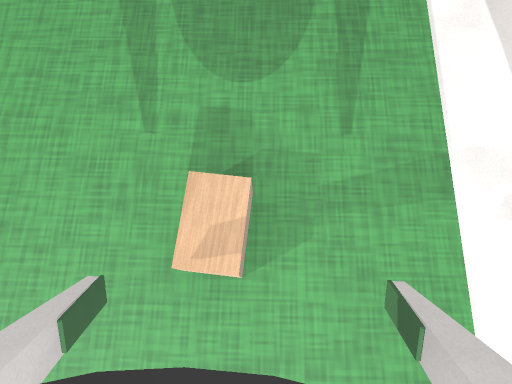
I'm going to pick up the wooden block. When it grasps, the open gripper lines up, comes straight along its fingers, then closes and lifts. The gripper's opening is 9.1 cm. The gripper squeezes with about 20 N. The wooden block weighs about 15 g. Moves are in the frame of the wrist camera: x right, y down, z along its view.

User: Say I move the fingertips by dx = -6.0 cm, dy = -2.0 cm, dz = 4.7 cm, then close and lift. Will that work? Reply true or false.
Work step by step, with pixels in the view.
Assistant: Open fingertips: (22, 217) and (216, 220)
Their height above the table: 0.6 cm
Way in: a finger hits the wooden block at (210, 249).
Answer: false
